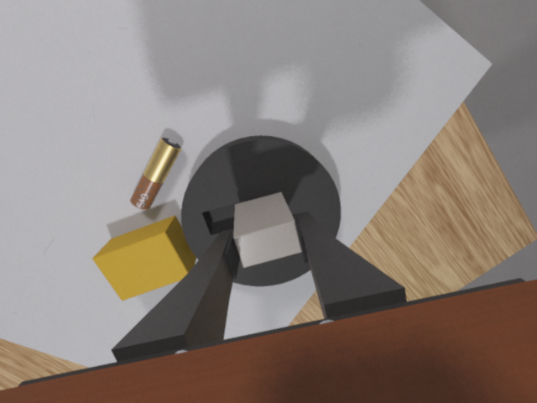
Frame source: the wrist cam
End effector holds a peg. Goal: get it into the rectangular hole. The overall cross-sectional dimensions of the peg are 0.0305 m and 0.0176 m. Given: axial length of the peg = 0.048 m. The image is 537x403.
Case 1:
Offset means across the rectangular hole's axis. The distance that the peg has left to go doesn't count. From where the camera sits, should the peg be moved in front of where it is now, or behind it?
behind
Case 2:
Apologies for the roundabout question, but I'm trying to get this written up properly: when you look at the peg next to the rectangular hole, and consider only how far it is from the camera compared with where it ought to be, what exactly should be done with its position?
Move it farther from the camera
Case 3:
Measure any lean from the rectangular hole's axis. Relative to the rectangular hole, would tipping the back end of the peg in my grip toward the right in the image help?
No
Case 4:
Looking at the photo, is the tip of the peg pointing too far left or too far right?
It's pointing too far left.
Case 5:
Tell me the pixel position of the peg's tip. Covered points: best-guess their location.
(261, 210)
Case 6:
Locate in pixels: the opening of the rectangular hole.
(227, 218)
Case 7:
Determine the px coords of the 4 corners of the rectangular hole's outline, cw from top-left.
(201, 212), (245, 200), (253, 223), (210, 235)
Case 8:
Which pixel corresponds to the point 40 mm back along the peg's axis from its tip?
(267, 237)
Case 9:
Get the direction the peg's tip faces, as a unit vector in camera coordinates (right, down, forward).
[-0.10, -0.32, 0.94]
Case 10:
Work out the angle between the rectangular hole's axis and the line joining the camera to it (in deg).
24.7 degrees
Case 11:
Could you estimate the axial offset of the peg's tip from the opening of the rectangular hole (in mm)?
7.5 mm
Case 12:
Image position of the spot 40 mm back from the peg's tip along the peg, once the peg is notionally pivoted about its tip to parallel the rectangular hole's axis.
(264, 240)
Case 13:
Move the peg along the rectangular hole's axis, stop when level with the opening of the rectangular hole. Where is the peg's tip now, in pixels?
(261, 206)
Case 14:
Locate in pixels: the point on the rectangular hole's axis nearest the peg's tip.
(227, 223)
